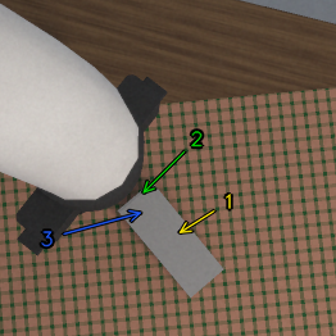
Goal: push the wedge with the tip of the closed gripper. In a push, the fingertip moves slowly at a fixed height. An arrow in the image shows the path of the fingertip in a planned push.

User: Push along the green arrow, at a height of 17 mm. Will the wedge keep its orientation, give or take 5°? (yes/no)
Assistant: no
